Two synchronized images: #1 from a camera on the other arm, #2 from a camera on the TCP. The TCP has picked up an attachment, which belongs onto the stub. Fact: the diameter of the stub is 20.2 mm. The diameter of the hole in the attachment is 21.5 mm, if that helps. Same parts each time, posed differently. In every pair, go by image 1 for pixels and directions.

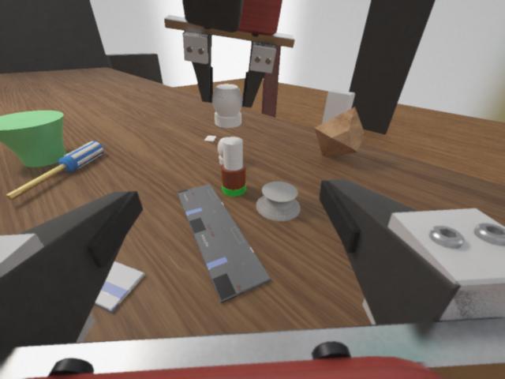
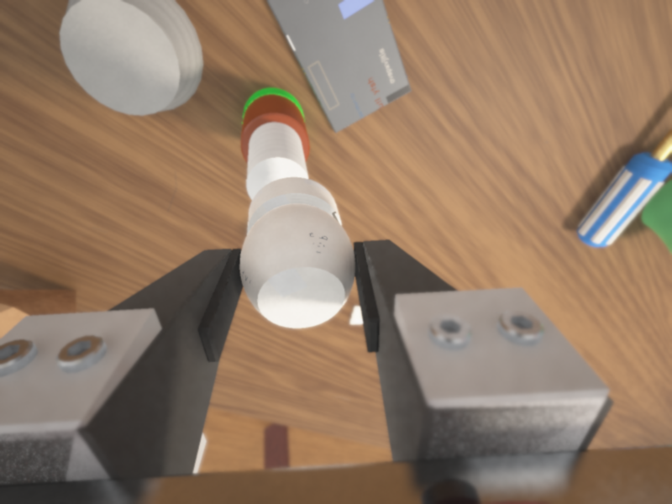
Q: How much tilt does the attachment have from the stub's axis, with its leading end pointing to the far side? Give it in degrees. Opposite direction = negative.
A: 3
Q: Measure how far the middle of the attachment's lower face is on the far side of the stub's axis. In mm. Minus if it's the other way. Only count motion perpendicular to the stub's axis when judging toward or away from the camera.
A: -0.1
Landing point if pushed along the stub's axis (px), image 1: [228, 140]

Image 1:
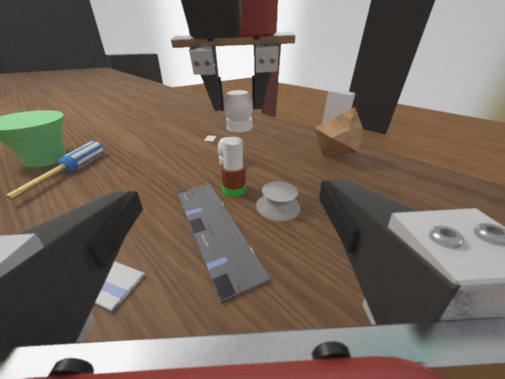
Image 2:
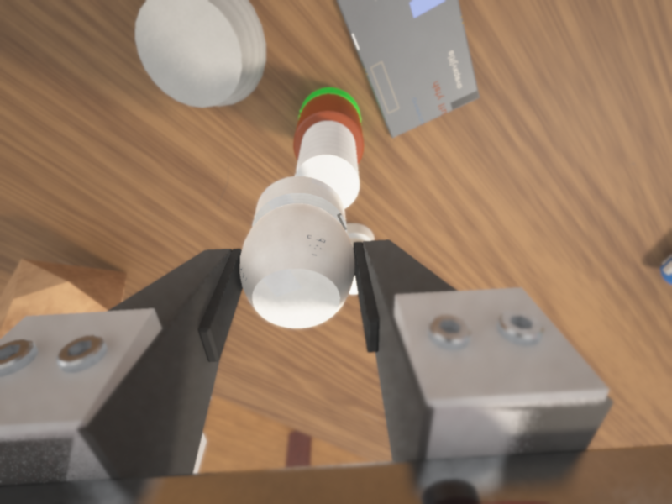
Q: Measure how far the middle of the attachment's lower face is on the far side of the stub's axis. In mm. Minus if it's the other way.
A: 2.3
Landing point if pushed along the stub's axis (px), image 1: [239, 139]

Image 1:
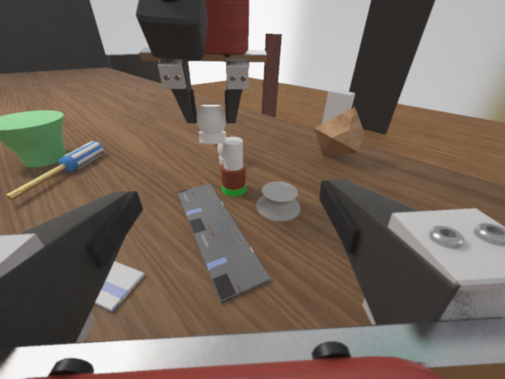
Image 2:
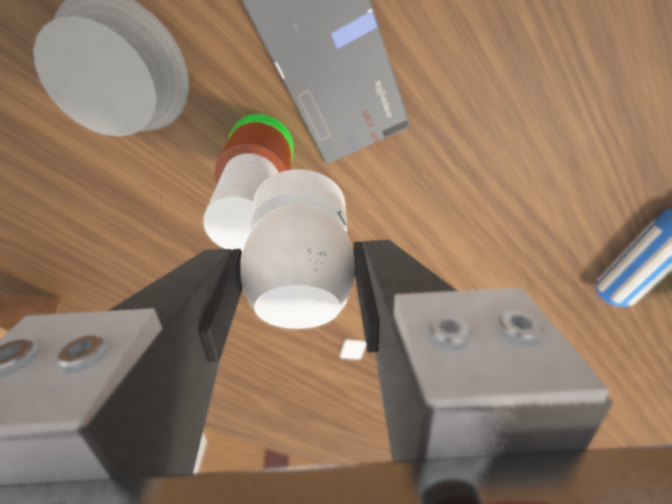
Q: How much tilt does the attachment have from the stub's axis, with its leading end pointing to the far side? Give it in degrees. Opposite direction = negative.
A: -11
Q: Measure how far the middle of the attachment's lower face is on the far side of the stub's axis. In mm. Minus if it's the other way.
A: -6.5
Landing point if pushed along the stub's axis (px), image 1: [213, 143]

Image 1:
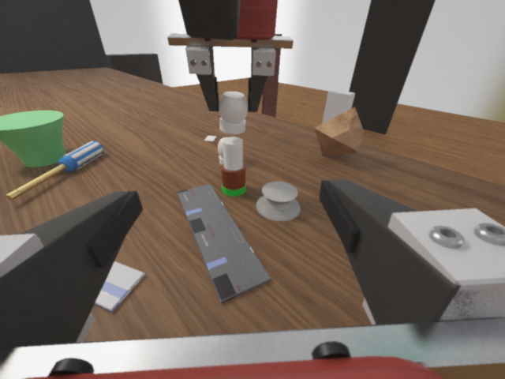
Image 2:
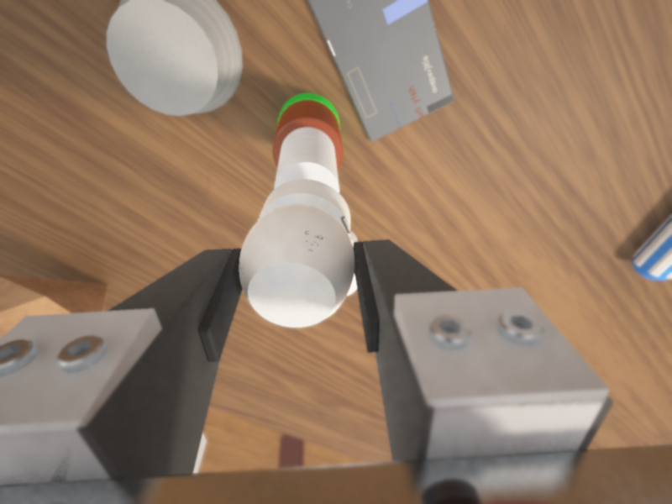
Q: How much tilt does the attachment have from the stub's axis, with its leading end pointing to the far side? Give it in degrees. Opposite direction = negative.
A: 4
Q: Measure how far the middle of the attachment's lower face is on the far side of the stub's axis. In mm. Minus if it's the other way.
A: 2.0
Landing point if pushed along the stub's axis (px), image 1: [232, 140]

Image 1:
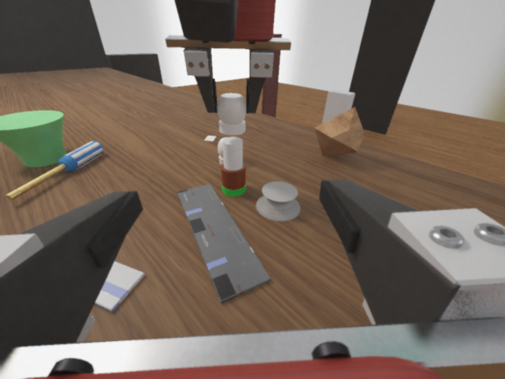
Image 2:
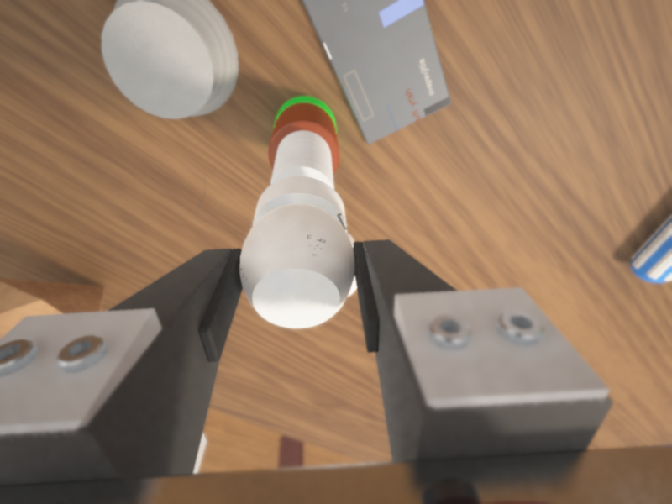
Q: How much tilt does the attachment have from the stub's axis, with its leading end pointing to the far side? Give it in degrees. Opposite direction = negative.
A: 0
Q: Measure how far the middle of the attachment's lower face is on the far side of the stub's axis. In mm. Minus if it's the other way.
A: 0.0
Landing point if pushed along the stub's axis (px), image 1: [232, 140]
